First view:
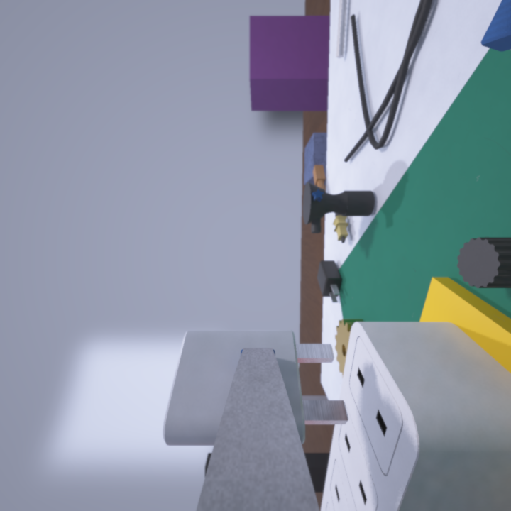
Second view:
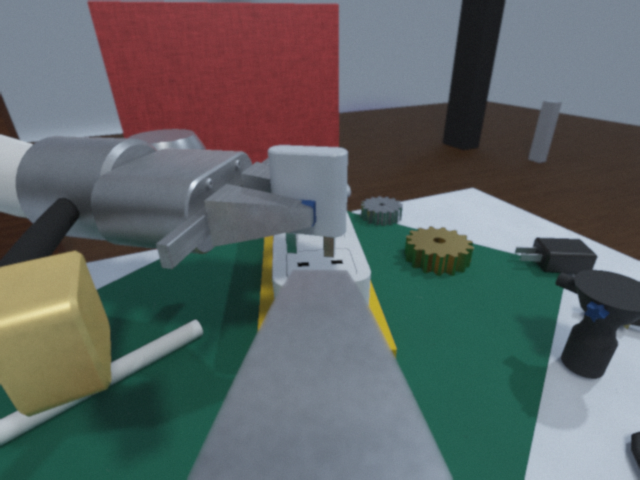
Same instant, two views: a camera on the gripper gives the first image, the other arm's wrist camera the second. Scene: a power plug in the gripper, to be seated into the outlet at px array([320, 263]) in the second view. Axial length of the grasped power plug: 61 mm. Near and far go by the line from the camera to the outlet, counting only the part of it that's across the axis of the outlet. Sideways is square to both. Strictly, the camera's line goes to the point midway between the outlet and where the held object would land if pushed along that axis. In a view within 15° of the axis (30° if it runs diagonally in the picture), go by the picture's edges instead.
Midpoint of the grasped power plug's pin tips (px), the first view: (338, 380)
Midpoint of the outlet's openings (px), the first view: (370, 397)
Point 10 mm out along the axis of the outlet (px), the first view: (346, 397)
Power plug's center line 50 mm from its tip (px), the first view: (208, 380)
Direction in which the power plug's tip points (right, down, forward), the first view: [1.00, 0.00, 0.00]
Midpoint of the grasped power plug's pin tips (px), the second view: (311, 254)
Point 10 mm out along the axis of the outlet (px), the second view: (319, 249)
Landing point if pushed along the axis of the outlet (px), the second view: (312, 279)
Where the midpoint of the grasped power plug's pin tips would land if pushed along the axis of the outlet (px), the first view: (384, 380)

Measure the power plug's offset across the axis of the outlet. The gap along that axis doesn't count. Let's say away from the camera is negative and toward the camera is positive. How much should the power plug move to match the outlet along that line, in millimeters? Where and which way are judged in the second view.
-18 mm

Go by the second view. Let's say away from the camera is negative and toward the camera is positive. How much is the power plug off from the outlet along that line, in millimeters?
+18 mm

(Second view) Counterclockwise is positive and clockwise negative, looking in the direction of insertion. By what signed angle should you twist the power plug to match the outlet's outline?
+19°

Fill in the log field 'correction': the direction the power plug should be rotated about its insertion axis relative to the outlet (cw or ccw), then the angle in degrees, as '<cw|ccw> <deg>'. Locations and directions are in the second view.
ccw 19

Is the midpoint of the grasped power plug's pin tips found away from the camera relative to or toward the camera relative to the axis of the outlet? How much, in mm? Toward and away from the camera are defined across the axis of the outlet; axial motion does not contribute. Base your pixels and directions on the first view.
Toward, 18 mm

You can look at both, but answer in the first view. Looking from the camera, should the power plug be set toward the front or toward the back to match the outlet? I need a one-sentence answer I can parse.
It should be set toward the back.
